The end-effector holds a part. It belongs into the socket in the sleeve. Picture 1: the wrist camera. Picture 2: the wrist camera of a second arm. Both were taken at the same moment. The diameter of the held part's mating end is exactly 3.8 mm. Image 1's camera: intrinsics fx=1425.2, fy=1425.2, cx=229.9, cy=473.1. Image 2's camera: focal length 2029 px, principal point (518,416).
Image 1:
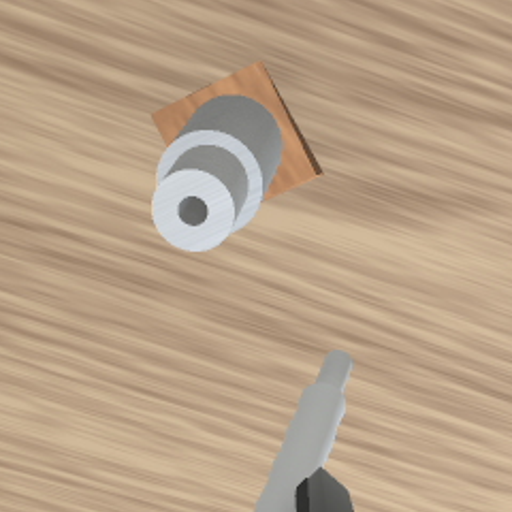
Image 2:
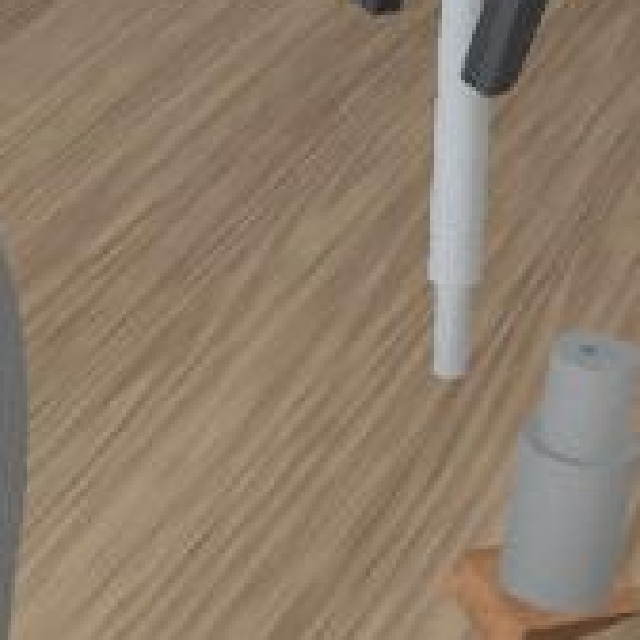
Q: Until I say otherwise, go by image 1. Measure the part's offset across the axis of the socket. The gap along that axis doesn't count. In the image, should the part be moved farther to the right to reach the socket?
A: No
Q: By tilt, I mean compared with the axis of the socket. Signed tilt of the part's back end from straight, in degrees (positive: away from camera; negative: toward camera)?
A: +6°
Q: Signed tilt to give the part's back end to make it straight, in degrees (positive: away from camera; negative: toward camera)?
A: -6°
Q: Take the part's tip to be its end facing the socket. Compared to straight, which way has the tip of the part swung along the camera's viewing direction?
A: Toward the camera
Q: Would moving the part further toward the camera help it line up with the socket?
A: Yes
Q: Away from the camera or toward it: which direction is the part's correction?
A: Toward the camera.
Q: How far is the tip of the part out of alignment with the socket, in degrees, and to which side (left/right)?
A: 3 degrees, right
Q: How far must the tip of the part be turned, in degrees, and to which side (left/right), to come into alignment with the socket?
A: 3 degrees, left
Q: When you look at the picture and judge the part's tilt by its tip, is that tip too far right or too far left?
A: The tip is too far right.
